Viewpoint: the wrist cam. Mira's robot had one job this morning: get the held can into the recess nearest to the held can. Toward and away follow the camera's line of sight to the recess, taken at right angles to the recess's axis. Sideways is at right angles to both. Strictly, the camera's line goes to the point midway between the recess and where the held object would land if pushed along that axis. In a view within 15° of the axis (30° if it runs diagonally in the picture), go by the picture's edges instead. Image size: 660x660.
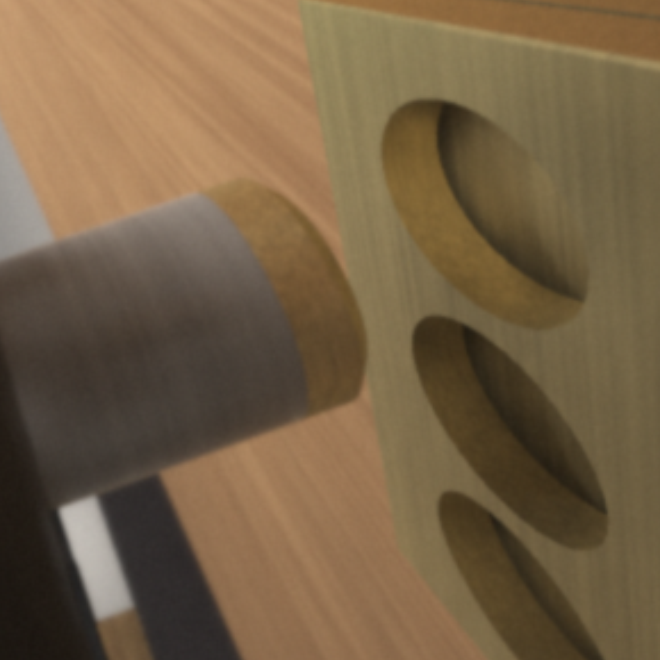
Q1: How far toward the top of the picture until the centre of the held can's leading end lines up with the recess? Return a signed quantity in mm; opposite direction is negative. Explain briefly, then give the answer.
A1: Leading end at (302, 277), recess at (467, 209)
Gap along the axis ≈ 19.3 mm
Pushed straight in, it lands at (472, 217)
Its miss has a component of 9.3 px toward the bottom of the picture
Scale that way ≈ 10.79 px/mm
Offset = 9.3 / 10.79 = 0.9 mm
Answer: 0.9

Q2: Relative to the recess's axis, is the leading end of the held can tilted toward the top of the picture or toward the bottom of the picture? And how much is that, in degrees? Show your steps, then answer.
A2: Leading end at (302, 277)
30 mm back along its center line: (28, 373)
If it were straight, that would be at (29, 374)
The difference has a component of 0.4 px toward the top of the picture
At about 10.87 px/mm, that's 0.4 / 10.87 = 0.0 mm
Its rear end leans asin(0.0 / 30) = 0° that way
Answer: 0°

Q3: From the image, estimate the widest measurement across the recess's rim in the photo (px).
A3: 274 px

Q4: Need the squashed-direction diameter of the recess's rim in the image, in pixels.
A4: 146 px

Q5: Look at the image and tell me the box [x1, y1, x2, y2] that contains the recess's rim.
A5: [381, 99, 588, 329]

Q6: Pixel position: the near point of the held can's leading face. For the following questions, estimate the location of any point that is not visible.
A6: (340, 265)

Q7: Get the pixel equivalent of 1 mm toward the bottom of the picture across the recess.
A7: 10.7

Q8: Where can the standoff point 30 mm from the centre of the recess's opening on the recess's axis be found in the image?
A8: (202, 303)

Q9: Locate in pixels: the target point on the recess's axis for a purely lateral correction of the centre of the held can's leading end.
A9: (298, 269)
